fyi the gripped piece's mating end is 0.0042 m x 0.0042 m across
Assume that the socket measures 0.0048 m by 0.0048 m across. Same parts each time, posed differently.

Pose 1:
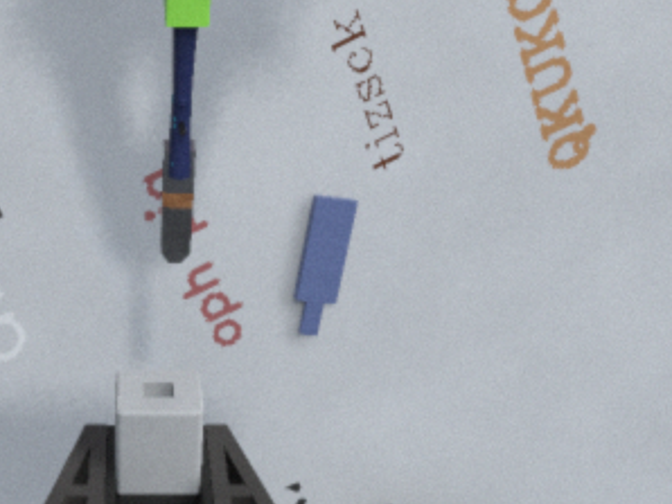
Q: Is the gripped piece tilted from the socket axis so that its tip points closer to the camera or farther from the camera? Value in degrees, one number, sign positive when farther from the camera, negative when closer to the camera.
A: +6

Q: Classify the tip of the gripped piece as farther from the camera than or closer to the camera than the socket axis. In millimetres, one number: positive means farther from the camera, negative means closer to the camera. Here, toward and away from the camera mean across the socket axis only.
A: +0.2

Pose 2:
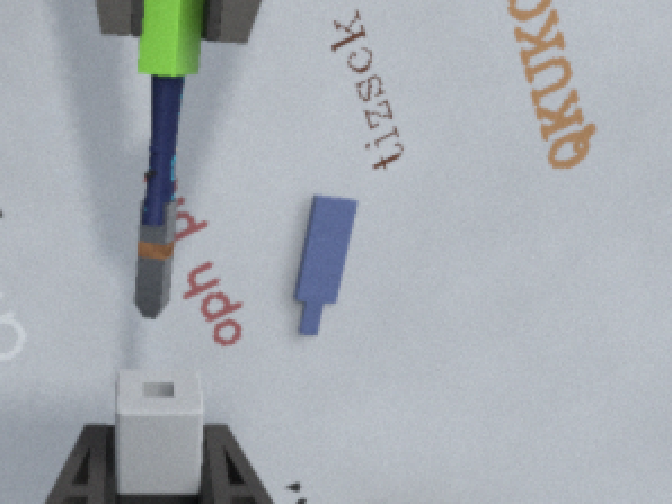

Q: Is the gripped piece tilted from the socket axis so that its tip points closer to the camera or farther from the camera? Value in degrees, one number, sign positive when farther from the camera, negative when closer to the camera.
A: -10

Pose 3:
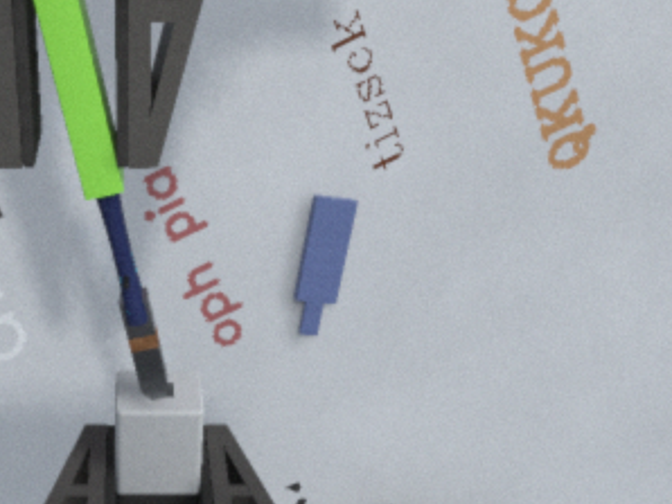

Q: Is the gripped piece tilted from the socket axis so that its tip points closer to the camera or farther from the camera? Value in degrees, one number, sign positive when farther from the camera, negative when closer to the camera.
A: 0

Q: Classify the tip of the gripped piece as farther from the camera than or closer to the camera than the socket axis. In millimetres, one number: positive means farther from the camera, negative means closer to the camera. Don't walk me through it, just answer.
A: -3.4

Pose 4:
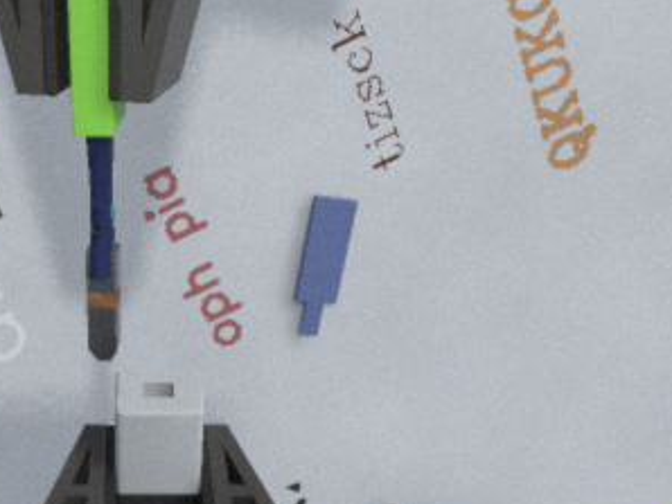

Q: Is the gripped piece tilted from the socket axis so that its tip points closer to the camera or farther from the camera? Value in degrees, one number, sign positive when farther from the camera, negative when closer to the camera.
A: 0

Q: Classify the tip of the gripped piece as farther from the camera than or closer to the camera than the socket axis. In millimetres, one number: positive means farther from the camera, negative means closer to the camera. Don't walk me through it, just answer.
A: -5.3

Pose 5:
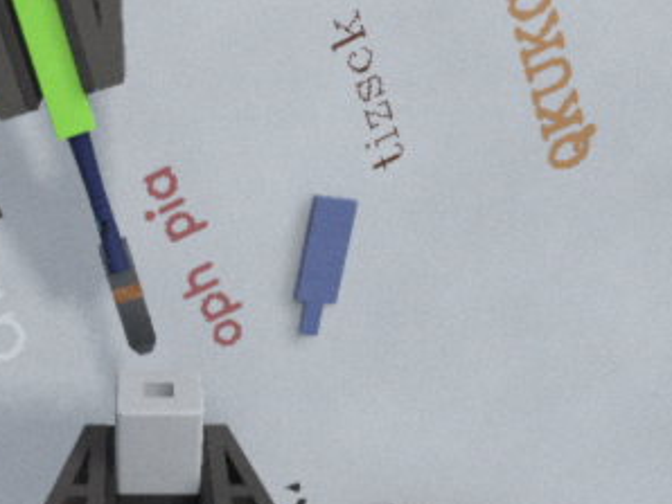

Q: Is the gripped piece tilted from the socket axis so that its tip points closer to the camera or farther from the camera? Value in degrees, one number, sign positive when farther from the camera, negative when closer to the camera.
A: -4

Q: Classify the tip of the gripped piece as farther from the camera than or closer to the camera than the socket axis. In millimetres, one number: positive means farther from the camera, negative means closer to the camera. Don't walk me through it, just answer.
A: -2.5

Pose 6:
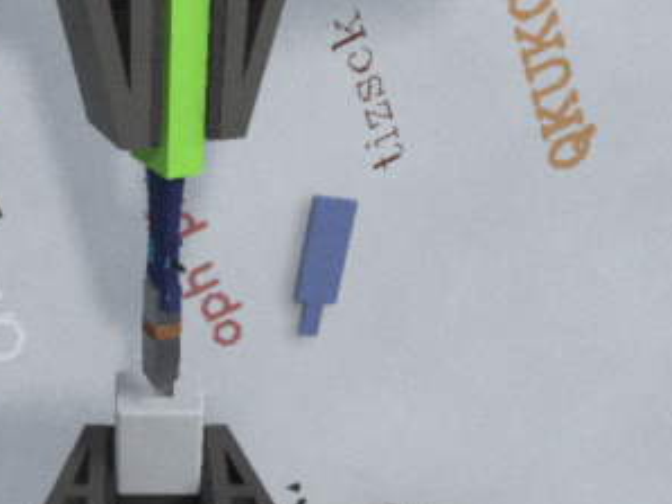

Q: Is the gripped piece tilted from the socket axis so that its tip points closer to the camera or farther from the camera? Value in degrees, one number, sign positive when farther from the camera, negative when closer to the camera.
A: 0

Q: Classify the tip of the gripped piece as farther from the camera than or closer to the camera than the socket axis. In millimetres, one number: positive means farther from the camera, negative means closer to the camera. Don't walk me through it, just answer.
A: -4.1
